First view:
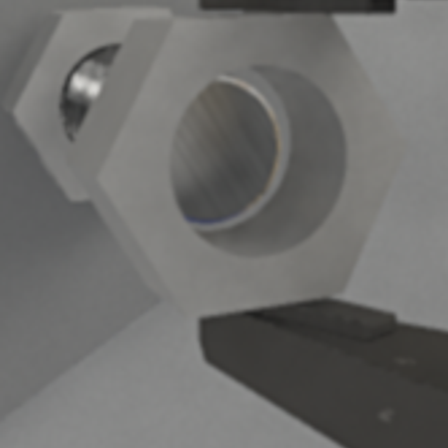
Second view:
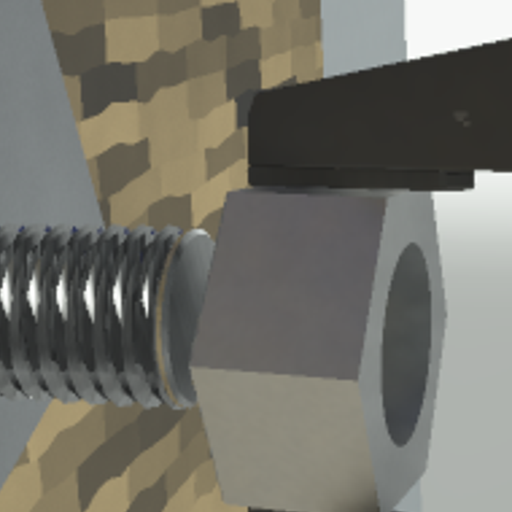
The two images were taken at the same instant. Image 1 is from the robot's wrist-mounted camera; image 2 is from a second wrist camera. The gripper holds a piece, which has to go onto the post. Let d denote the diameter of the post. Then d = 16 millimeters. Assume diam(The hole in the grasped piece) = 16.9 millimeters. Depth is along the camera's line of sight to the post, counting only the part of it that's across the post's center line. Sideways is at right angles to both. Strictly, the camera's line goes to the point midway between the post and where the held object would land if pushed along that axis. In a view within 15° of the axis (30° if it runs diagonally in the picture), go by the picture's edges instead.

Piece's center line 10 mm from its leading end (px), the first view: [246, 156]
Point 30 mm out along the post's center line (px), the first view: [319, 204]
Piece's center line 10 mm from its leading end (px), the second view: [366, 340]
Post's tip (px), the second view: [199, 317]
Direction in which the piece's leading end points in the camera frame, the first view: [-0.38, 0.03, 0.93]

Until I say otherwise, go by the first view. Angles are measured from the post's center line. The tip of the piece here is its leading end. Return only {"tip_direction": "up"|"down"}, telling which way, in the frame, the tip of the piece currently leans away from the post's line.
{"tip_direction": "down"}

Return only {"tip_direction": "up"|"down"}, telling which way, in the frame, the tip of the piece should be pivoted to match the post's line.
{"tip_direction": "up"}
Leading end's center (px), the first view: [211, 144]
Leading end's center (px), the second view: [255, 332]
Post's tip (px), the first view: [212, 150]

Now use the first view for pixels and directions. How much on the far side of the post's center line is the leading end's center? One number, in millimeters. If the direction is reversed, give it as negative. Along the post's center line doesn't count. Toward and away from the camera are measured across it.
-2
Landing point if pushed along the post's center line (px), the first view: [199, 138]
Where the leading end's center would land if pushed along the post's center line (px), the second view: [205, 330]

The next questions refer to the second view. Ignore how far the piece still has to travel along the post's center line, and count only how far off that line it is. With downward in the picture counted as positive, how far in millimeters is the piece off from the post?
+1 mm

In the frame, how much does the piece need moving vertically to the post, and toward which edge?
1 mm, toward the top edge
